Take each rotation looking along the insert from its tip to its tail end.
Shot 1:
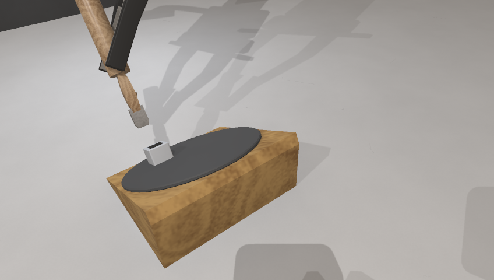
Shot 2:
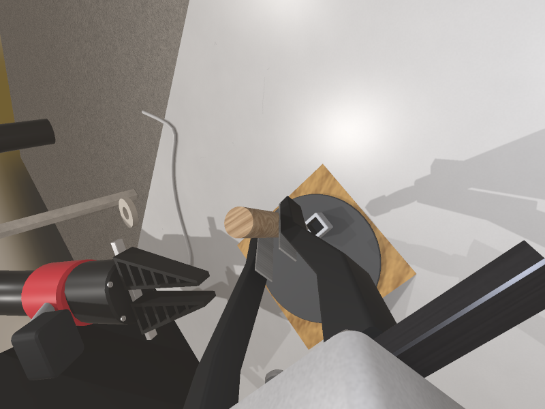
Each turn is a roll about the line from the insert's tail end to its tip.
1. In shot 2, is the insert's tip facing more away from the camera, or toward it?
Away
